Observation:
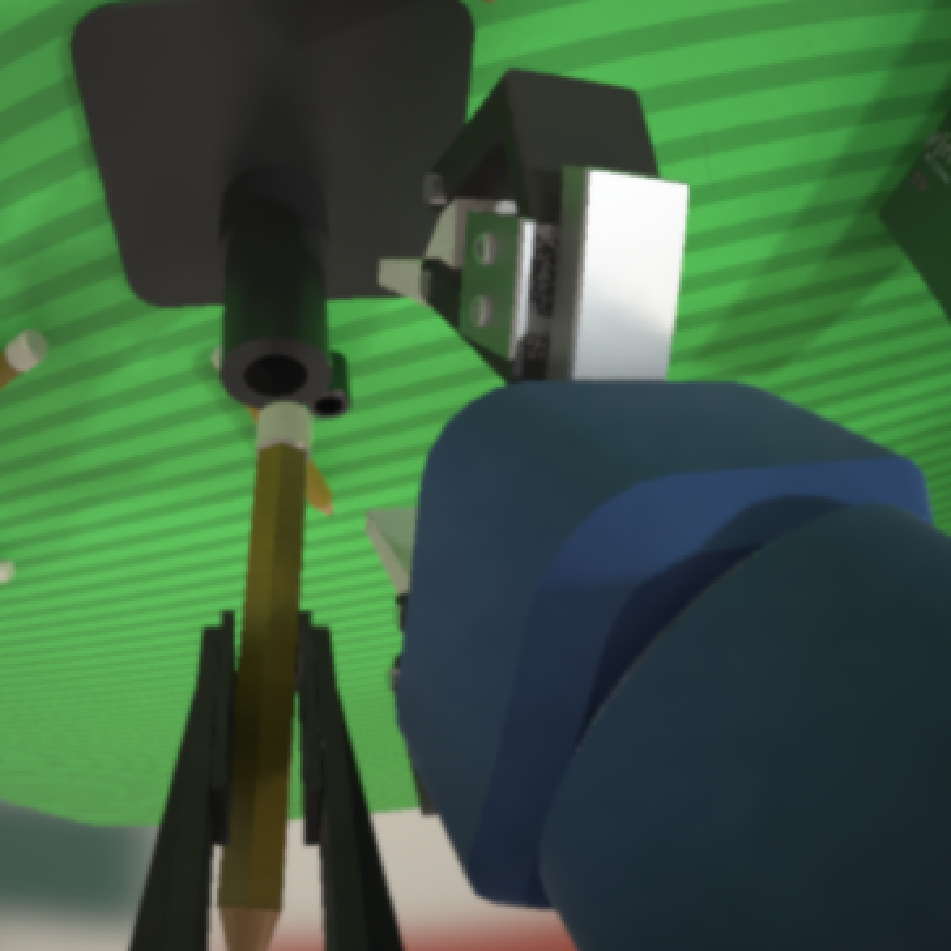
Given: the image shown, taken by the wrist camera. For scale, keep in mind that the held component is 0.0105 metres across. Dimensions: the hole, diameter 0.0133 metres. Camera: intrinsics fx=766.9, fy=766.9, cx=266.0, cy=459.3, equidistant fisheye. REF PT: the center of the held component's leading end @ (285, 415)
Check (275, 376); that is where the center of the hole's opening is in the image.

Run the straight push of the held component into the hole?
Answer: Not yet. Tilt the held component's back end 4° right, pivoting on its leading end. Shift the held component 1.9 mm left. Then slide it straight in.
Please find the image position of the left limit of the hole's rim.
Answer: (243, 376)
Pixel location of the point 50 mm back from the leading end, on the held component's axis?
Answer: (268, 655)
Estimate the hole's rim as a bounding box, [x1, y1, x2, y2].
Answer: [243, 354, 307, 396]
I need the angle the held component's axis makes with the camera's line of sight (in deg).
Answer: 50°
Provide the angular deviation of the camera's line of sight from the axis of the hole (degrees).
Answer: 49°
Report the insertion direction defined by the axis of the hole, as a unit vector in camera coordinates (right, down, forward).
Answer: [0.00, -0.82, 0.57]
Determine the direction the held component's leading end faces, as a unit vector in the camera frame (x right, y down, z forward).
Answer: [0.07, -0.80, 0.59]
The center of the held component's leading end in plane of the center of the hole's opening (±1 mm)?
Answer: No
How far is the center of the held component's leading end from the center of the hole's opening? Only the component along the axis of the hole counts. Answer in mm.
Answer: 10.1 mm
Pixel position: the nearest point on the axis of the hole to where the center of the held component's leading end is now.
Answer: (276, 415)
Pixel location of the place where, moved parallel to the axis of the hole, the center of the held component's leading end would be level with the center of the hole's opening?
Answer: (285, 377)
